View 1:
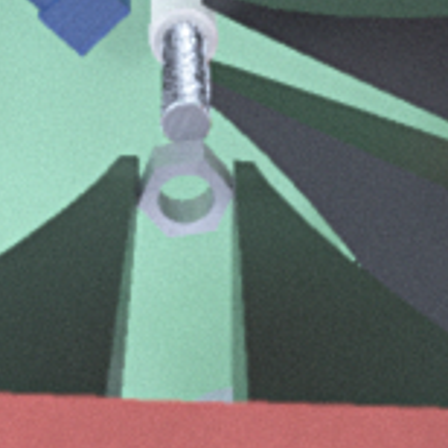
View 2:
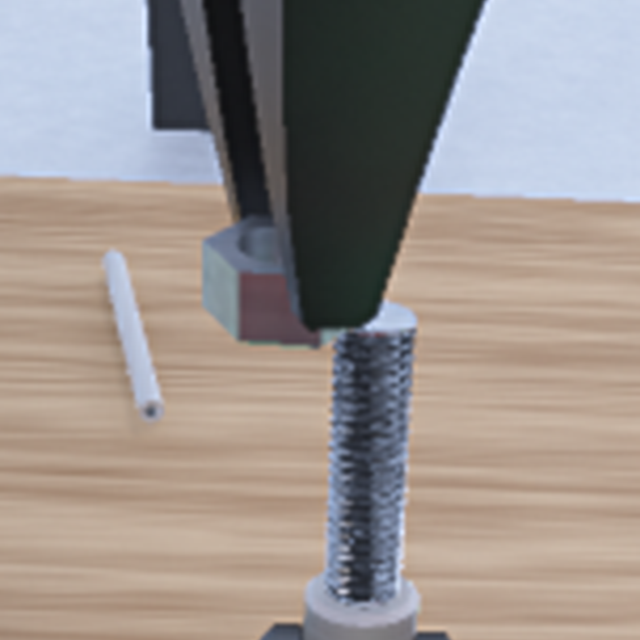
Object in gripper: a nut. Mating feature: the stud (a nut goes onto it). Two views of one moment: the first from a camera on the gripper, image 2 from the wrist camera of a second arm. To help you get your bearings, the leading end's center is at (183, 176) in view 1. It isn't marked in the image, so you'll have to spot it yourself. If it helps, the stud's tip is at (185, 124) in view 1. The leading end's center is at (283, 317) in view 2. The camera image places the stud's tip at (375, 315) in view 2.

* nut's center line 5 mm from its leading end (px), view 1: (186, 199)
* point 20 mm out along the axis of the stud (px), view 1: (187, 221)
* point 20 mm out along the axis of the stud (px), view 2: (390, 8)
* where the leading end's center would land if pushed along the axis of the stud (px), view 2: (283, 322)
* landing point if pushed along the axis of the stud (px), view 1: (183, 174)
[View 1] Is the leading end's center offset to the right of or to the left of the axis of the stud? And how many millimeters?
0 mm
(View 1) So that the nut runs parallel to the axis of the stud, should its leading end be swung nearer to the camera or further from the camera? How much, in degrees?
0°
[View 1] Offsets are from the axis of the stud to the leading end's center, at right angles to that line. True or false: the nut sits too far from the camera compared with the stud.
True
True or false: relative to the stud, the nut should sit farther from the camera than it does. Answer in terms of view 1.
False
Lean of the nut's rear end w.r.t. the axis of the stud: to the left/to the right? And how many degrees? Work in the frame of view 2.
right, 1°
